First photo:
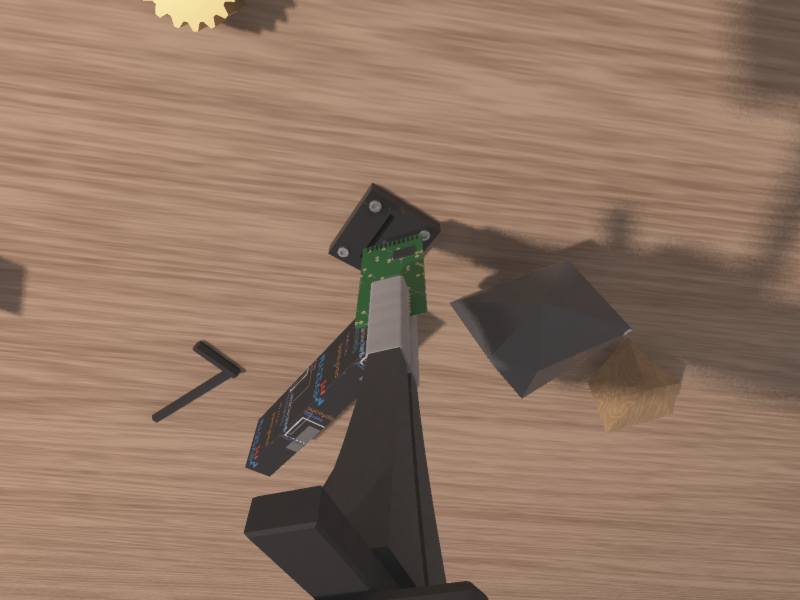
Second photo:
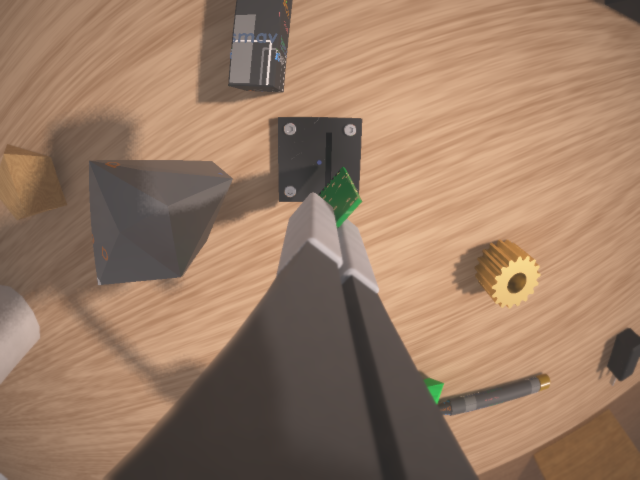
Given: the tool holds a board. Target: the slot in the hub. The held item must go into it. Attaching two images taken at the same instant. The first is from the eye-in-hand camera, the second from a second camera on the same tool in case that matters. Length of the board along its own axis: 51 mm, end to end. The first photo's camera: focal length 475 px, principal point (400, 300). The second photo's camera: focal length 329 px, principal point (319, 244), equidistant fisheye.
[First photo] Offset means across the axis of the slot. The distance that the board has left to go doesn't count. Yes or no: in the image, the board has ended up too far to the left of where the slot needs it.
No
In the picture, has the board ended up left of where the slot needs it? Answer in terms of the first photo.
No
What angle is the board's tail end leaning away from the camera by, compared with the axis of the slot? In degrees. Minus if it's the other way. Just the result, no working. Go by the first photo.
0
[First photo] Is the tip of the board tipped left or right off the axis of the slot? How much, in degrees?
0 degrees
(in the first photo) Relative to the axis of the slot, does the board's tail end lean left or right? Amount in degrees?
0 degrees
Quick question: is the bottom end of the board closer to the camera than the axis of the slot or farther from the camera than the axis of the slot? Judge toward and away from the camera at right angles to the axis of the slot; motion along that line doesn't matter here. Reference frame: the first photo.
closer
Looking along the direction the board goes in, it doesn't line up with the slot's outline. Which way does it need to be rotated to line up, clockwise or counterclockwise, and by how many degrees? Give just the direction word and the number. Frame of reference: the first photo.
counterclockwise 39
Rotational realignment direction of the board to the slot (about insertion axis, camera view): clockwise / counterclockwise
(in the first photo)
counterclockwise
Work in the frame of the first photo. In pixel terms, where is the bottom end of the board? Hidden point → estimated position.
(392, 242)
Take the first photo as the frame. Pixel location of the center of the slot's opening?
(377, 237)
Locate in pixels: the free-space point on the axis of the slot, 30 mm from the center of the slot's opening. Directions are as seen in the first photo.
(374, 274)
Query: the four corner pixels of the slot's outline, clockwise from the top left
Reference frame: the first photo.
(390, 214), (395, 217), (364, 259), (359, 256)
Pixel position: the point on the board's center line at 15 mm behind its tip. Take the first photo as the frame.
(392, 261)
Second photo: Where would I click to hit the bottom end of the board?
(323, 191)
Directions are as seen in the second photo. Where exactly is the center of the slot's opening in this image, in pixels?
(328, 162)
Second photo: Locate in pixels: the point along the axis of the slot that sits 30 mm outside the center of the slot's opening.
(331, 174)
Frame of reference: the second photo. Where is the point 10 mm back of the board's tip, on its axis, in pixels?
(324, 197)
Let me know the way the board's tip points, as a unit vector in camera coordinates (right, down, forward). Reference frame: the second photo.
[-0.01, -0.39, 0.92]
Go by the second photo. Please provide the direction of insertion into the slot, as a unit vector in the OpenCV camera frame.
[-0.01, -0.39, 0.92]
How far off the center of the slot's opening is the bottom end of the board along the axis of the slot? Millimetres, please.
16 mm
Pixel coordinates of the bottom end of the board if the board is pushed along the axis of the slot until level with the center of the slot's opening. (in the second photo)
(322, 183)
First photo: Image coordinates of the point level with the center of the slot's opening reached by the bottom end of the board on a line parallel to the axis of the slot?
(392, 224)
